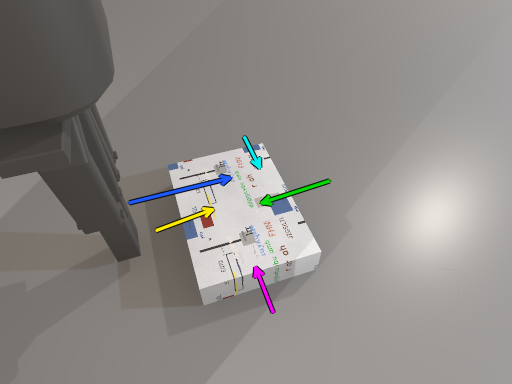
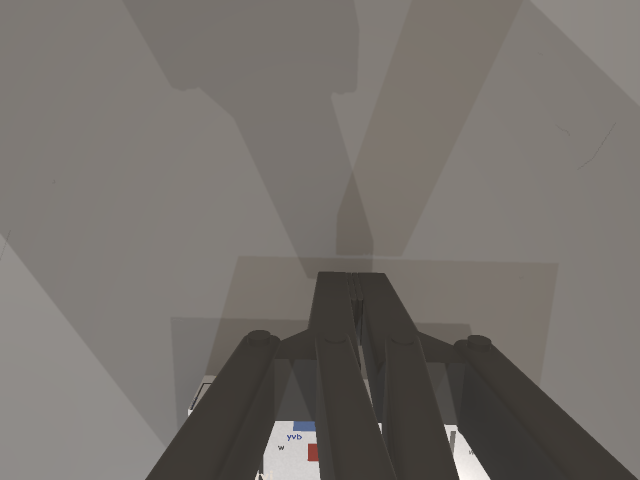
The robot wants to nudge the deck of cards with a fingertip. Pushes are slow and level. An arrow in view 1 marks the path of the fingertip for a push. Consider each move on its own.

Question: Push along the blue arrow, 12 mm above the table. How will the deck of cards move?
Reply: It slides, and turns clockwise by about 30° (seen from above).

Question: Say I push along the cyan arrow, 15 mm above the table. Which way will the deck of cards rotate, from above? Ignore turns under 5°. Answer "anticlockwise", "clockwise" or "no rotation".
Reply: clockwise

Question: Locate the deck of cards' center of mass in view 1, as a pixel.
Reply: (237, 213)
